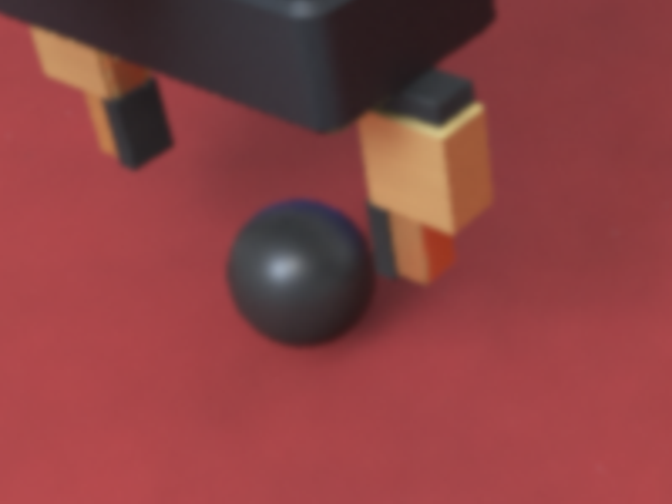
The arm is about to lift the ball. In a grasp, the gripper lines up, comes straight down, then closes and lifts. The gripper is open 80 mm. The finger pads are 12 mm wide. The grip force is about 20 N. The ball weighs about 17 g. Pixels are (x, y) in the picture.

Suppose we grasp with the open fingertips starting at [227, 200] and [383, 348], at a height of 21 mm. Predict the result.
It's held firmly, and lifts cleanly.
